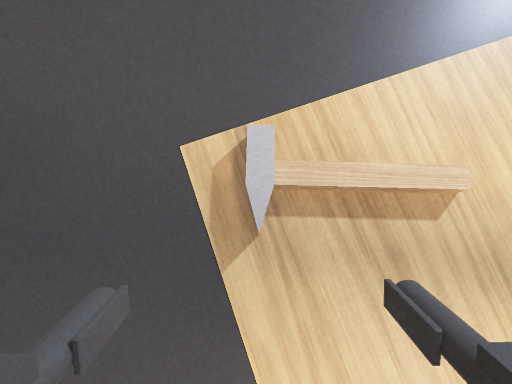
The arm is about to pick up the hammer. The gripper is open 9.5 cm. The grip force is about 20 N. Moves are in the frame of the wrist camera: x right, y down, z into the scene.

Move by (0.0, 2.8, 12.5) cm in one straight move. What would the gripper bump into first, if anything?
Nothing
